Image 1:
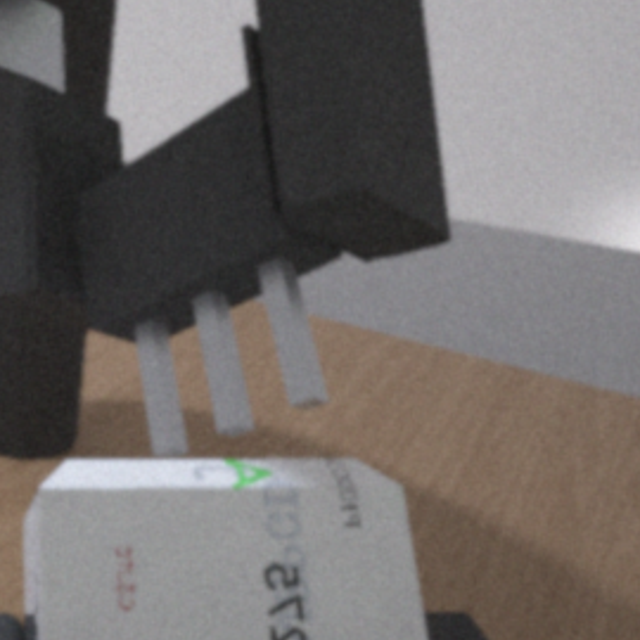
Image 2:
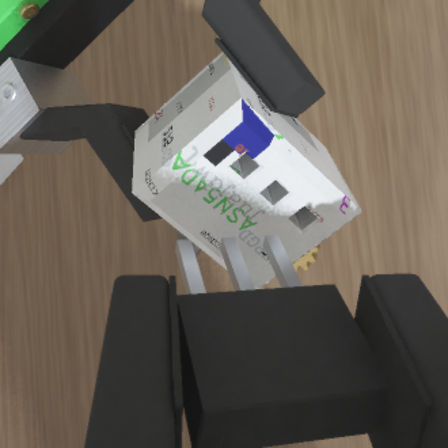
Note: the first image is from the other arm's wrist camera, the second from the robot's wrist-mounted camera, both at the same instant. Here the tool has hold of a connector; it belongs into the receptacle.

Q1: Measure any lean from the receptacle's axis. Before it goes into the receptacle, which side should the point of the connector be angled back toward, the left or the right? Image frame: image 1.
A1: It should be angled back toward the left.
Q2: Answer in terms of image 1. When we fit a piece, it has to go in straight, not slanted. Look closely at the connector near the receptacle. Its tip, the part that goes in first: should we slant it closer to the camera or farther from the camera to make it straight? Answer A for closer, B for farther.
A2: B
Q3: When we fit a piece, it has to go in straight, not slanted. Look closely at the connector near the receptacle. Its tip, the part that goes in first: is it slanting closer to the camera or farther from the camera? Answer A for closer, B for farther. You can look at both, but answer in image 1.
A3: A
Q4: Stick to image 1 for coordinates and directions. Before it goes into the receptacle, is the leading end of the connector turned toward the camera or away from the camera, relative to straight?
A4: toward
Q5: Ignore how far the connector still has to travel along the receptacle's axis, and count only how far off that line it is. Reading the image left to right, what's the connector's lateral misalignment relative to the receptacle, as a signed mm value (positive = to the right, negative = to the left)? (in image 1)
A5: +11.1 mm
